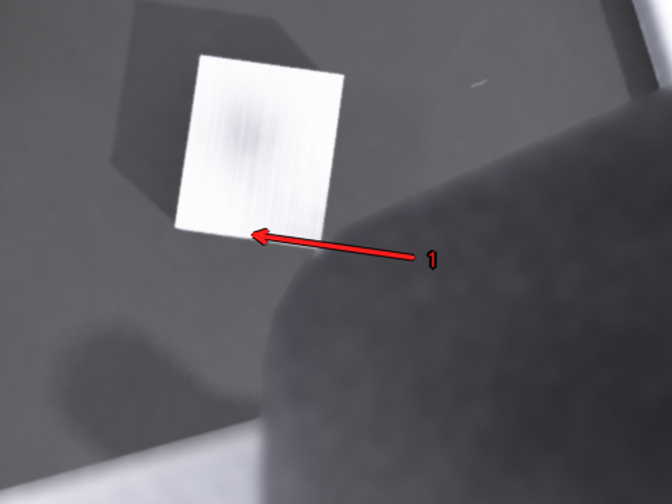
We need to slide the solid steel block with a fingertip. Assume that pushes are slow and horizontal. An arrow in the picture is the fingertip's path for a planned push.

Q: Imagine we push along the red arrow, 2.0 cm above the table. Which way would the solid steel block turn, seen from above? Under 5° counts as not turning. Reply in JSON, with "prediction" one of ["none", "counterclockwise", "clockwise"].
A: {"prediction": "clockwise"}

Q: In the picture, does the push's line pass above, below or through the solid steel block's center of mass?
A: Below it

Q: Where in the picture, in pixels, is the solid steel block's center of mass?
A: [260, 155]

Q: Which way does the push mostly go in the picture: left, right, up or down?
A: left

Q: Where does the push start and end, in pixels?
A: From [412, 257] to [254, 235]
